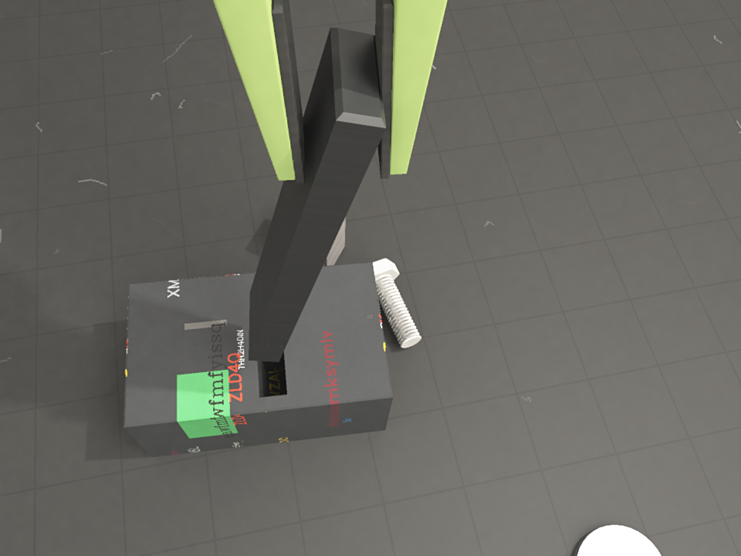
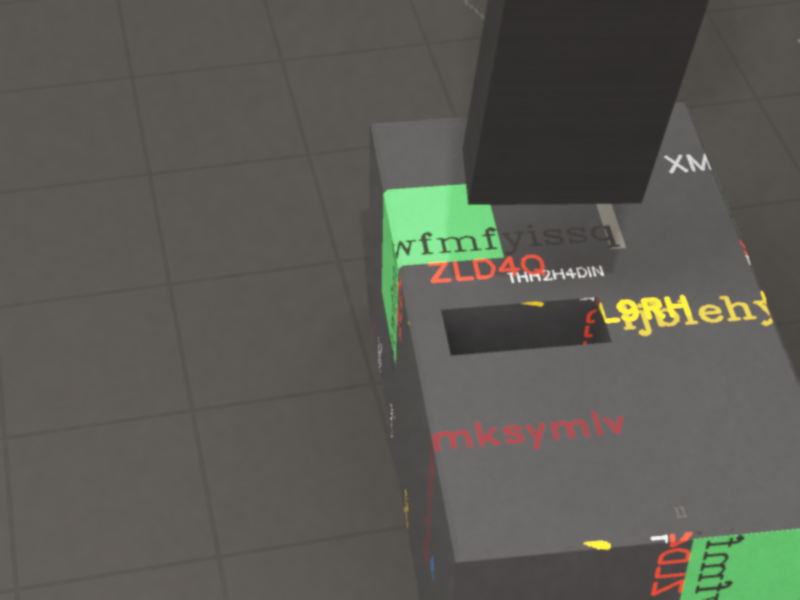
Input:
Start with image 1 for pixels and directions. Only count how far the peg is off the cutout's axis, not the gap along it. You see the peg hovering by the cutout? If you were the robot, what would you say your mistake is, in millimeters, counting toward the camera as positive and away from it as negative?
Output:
-1 mm

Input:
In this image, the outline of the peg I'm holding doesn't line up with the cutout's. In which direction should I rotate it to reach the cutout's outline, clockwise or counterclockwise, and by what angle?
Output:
Counterclockwise, 4°.

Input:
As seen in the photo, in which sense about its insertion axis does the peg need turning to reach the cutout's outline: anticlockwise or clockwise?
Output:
anticlockwise

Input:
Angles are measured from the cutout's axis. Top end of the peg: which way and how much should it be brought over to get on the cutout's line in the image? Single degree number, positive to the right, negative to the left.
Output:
-14°

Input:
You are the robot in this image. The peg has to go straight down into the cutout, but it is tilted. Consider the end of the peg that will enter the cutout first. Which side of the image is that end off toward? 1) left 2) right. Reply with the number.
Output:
1
